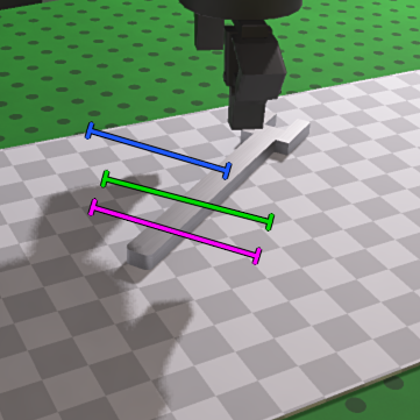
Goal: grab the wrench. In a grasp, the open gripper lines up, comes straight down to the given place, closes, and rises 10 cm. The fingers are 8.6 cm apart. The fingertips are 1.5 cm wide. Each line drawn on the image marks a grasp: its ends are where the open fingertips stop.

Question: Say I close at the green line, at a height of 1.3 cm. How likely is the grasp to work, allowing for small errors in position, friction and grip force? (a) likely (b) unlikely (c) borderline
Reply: b
